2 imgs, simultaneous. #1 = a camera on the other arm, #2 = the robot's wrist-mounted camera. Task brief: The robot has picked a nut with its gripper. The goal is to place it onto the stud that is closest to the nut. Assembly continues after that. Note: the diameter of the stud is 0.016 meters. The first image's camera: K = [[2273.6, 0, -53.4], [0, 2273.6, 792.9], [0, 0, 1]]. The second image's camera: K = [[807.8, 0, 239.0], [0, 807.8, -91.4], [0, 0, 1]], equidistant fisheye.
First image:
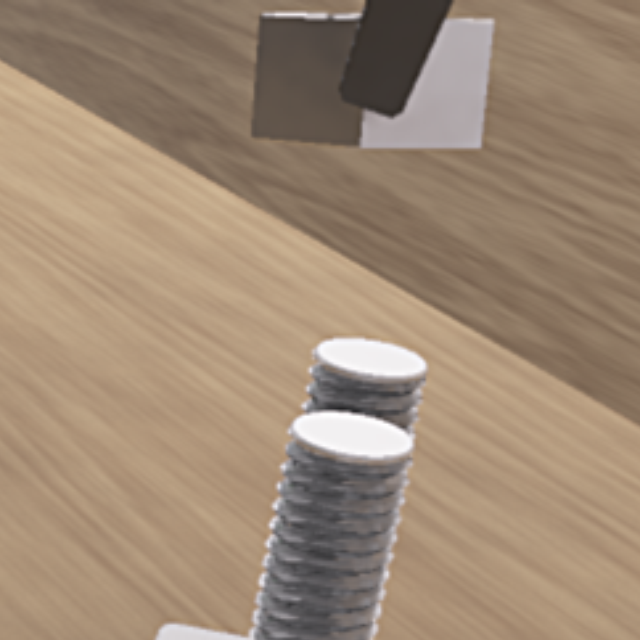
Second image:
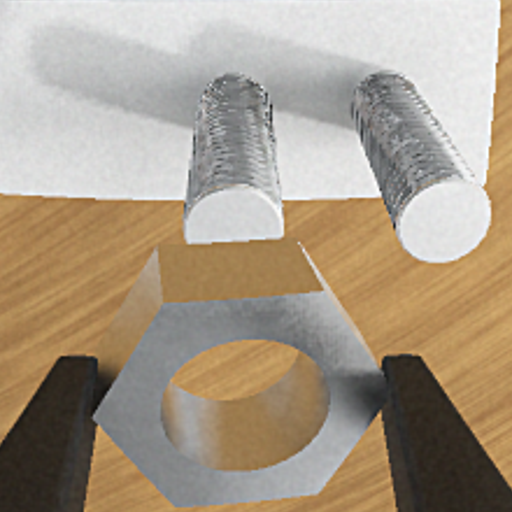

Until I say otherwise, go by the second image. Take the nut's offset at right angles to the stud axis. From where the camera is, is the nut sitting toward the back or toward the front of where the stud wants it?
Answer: front
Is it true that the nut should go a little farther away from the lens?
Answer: Yes
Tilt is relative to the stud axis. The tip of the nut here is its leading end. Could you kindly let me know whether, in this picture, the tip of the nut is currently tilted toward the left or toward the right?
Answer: The tip is tilted toward the left.
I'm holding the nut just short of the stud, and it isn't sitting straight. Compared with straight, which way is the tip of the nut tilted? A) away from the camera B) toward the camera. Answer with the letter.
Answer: A
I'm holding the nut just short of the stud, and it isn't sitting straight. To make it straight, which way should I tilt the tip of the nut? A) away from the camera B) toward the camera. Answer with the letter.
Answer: B
